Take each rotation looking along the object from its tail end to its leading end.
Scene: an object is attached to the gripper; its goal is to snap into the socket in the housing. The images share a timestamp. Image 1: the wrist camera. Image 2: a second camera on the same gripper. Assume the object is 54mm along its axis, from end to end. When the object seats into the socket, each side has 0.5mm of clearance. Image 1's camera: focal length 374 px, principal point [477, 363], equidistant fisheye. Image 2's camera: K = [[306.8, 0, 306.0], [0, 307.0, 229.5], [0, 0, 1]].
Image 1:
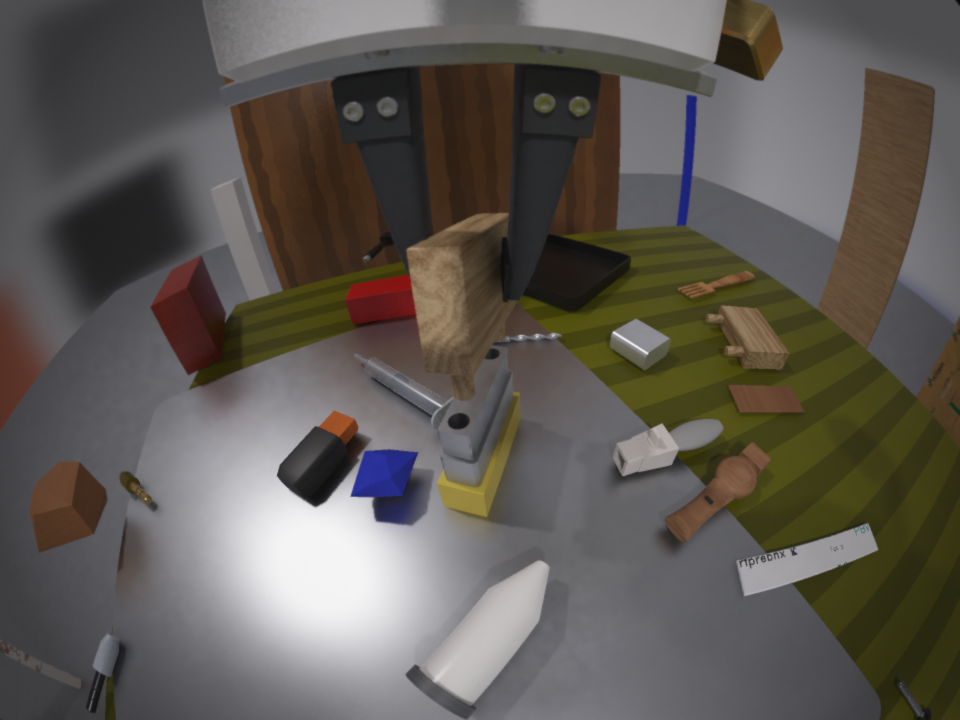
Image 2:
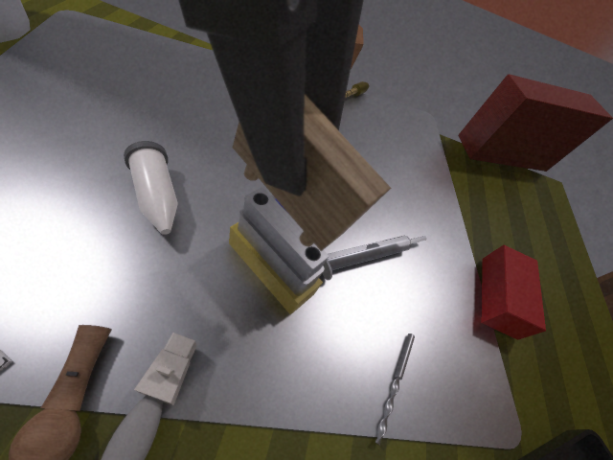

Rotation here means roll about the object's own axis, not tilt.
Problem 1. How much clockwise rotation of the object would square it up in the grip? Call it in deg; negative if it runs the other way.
-18

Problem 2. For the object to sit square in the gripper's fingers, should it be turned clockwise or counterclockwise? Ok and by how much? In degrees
18° counterclockwise
